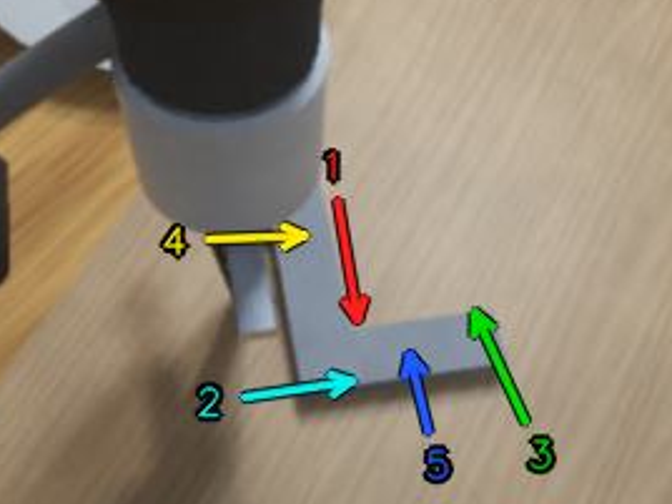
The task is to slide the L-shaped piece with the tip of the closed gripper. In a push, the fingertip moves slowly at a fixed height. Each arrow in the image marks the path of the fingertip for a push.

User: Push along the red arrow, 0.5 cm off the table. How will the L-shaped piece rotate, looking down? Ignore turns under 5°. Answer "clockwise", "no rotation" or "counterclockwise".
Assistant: no rotation
